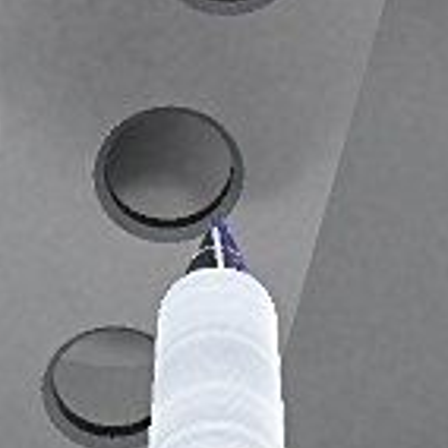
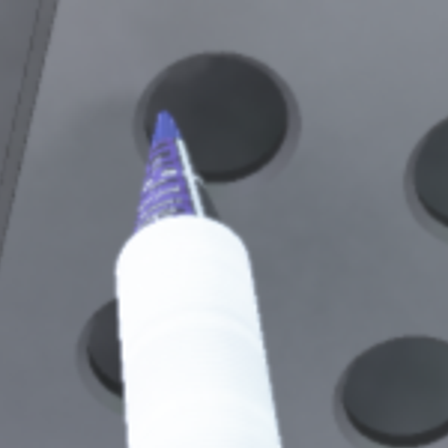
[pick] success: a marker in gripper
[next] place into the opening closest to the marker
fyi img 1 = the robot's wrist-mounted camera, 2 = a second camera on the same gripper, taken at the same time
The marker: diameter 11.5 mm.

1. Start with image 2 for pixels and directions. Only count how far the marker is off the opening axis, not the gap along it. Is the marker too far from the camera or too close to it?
Too close to the camera, by 4 mm.
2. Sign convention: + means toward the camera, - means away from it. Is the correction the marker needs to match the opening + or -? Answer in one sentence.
The correction is -.
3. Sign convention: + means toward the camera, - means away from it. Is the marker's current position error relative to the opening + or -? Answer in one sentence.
The error is +.
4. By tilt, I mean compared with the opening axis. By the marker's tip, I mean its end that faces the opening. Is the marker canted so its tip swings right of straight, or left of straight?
Left
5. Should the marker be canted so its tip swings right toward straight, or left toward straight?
Right
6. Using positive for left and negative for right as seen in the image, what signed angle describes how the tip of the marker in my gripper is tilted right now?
3°
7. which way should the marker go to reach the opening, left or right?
right
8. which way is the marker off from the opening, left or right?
left
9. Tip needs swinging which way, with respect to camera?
Away from the camera.
